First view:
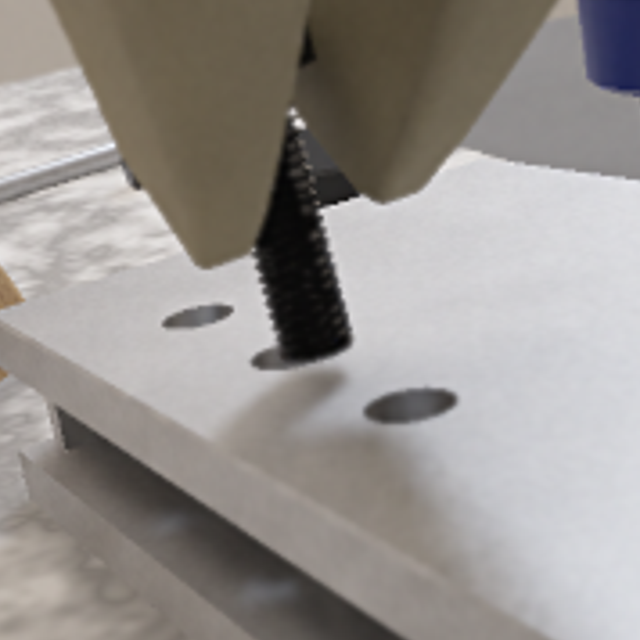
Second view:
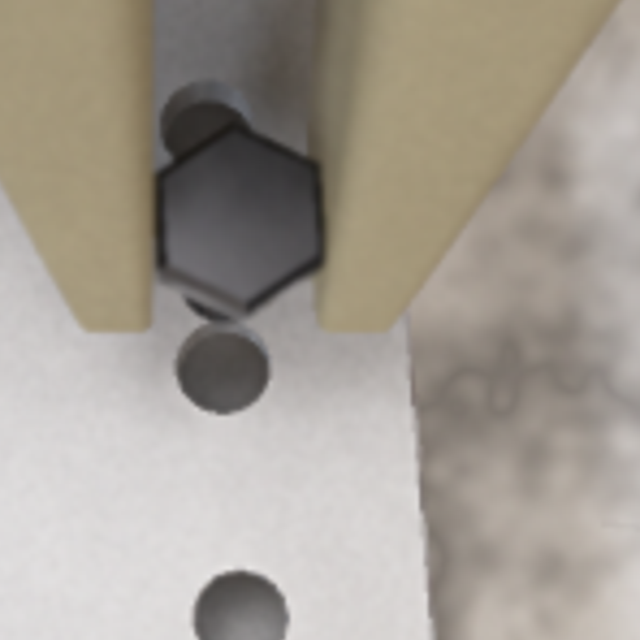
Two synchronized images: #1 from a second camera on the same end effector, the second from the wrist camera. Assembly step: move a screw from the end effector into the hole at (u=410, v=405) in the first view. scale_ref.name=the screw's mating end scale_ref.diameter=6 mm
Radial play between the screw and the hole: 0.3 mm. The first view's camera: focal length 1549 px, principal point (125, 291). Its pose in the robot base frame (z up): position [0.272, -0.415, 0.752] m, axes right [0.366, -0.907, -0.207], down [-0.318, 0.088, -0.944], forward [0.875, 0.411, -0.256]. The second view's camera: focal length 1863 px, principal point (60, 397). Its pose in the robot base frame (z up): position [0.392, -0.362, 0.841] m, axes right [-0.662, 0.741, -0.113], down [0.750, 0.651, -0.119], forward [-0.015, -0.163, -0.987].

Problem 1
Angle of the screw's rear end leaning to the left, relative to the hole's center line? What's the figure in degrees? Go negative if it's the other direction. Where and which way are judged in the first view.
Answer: 4.3
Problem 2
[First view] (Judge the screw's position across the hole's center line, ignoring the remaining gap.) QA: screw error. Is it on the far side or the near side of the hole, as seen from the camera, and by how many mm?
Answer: Far side, 9.9 mm
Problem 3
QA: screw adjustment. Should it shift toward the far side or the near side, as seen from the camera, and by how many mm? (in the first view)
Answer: Near side, 9.9 mm
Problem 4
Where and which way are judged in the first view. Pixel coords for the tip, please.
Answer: (318, 350)
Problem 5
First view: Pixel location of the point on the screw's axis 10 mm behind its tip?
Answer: (283, 224)
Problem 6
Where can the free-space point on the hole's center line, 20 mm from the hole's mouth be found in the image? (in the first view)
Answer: (361, 121)
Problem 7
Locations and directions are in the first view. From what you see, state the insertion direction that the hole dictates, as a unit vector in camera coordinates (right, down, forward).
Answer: [0.21, 0.94, 0.26]
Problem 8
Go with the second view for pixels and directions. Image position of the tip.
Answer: (222, 281)
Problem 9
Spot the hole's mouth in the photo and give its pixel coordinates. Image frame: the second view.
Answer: (206, 125)
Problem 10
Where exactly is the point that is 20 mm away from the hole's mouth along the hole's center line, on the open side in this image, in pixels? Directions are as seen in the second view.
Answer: (194, 36)
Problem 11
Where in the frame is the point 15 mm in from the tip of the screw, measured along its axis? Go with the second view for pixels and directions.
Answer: (232, 246)
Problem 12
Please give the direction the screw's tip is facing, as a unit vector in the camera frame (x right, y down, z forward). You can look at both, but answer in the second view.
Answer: [0.05, 0.08, 1.00]
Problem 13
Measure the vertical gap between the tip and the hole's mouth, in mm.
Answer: 1.7 mm
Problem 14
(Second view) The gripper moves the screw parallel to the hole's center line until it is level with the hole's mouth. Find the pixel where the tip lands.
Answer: (223, 285)
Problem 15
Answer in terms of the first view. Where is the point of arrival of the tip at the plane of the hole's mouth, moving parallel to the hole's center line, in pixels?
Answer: (322, 372)
